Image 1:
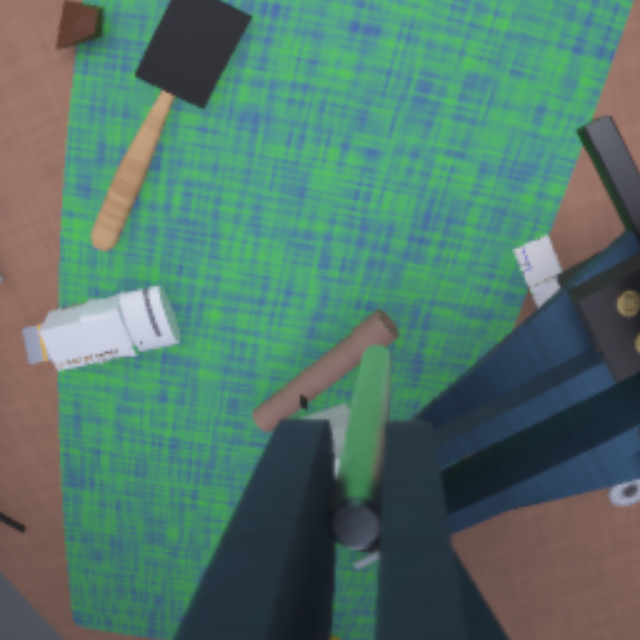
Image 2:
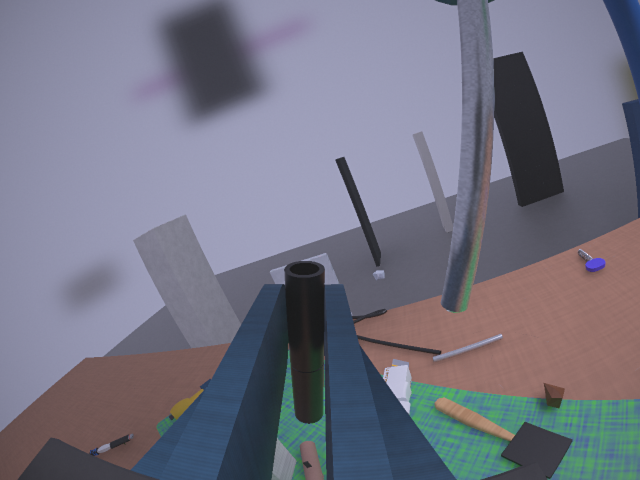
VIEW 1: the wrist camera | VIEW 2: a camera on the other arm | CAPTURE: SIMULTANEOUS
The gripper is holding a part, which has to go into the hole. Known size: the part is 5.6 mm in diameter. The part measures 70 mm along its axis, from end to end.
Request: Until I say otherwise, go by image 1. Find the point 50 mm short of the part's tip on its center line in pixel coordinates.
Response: (364, 453)
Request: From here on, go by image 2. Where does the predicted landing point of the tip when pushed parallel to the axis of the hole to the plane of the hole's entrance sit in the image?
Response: (453, 307)
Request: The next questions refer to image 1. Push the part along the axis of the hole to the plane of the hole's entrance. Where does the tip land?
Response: (377, 358)
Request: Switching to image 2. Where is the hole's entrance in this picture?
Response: (304, 268)
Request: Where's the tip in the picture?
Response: (453, 307)
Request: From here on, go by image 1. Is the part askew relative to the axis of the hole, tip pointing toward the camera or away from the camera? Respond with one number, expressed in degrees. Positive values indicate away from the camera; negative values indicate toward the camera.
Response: 0
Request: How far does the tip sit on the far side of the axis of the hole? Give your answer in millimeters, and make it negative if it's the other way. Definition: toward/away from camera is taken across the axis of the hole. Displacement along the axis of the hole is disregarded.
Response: -35
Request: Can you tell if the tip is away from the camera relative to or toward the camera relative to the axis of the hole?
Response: Toward
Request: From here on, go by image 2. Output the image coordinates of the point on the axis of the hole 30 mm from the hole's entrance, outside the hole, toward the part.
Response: (302, 139)
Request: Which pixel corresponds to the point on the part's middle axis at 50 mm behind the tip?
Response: (475, 33)
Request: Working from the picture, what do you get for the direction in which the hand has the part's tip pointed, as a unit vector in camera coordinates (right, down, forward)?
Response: [0.00, 0.95, 0.33]
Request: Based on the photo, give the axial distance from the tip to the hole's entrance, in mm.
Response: 0 mm
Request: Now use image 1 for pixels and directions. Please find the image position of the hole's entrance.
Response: (366, 531)
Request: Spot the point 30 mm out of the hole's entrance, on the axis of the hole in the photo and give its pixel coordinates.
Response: (359, 611)
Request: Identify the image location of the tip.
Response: (377, 358)
